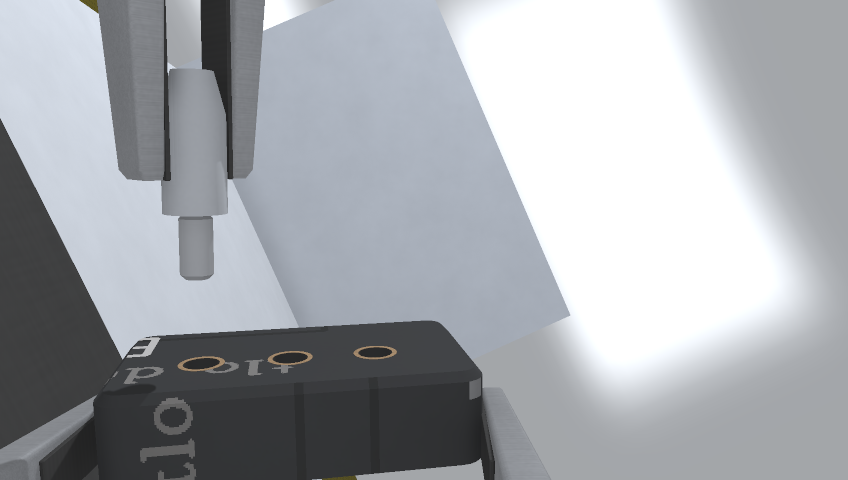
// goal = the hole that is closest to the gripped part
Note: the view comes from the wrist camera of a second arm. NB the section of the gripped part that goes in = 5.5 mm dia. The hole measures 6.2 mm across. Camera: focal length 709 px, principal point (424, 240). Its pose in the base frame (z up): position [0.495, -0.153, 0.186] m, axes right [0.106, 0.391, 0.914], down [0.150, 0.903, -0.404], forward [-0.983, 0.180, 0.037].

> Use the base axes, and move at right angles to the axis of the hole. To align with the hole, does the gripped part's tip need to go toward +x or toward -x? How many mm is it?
-x, 1.6 mm
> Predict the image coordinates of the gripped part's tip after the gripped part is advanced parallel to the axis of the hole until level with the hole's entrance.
(202, 366)
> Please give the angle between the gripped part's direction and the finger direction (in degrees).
0 degrees
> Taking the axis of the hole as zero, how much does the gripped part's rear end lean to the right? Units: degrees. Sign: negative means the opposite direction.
2
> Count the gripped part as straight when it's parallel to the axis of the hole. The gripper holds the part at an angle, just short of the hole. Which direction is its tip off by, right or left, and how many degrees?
Left, 2 degrees
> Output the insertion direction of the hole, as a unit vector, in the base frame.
[0.00, 0.92, -0.39]
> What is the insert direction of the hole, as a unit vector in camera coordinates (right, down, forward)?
[0.01, 0.99, 0.15]
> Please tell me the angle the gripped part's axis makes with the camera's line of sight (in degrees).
79 degrees
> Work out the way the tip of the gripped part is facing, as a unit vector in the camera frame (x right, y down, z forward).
[-0.02, 0.99, 0.13]
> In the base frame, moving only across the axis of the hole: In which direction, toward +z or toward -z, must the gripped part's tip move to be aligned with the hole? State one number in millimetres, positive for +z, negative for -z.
-0.4
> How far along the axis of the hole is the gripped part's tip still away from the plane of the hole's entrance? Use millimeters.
15.4 mm
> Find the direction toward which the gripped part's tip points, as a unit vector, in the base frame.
[0.02, 0.91, -0.41]
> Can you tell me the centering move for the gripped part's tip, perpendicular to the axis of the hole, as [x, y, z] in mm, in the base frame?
[-1.6, -0.2, -0.4]
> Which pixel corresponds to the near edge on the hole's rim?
(201, 369)
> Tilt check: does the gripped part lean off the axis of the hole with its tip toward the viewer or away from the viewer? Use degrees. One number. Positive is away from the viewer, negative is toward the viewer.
-1
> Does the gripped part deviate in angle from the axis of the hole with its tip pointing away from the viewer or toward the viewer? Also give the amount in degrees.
Toward, 1 degree
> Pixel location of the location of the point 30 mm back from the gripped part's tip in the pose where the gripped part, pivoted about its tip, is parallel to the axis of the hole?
(187, 96)
